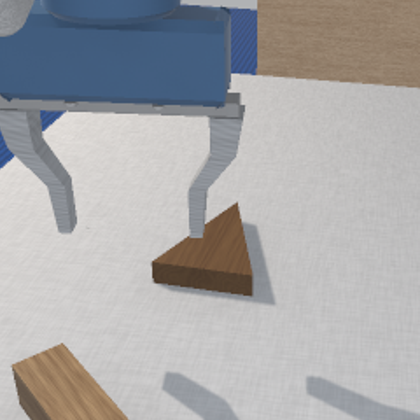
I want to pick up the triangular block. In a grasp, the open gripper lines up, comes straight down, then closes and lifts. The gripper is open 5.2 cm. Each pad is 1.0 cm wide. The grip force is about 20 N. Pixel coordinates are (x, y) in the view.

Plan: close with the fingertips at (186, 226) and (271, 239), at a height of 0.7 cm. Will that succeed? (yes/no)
yes
